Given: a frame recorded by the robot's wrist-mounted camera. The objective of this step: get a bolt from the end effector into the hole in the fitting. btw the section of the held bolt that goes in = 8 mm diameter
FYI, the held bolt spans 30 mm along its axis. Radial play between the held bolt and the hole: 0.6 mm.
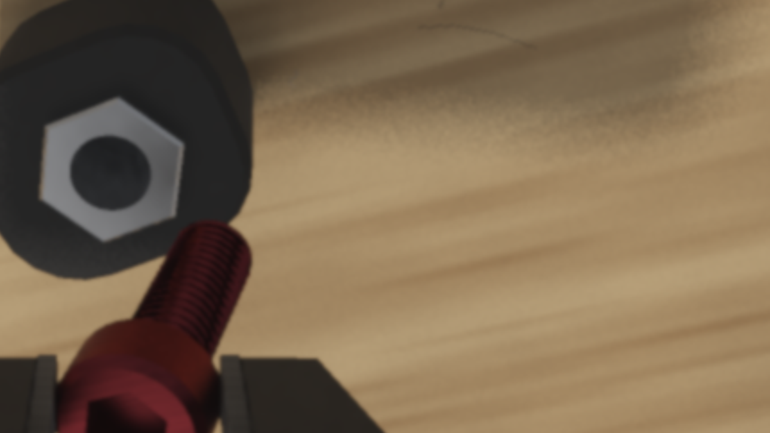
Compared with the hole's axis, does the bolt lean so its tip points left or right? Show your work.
Tip at (213, 255)
20 mm back along its center line: (159, 363)
If it were straight, that would be at (206, 367)
The difference has a component of 46.6 px left
At about 12.26 px/mm, that's 46.6 / 12.26 = 3.8 mm
Its back end leans asin(3.8 / 20) = 11° that way, so its tip points right
Answer: right
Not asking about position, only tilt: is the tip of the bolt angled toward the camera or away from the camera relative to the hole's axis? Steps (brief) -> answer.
If it were straight, the bolt would be seen about 27° from end-on
It's seen about 30° from end-on
Its back end leans 30 - 27 = 3° away from the camera, so its tip points toward the camera
Answer: toward
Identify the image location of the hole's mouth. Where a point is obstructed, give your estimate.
(110, 173)
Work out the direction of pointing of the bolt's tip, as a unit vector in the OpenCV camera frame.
[0.28, -0.38, 0.88]
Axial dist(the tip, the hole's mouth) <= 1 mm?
no
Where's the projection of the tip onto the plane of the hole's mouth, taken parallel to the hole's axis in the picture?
(219, 180)
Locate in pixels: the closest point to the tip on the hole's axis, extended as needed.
(90, 246)
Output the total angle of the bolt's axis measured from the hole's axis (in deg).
11°
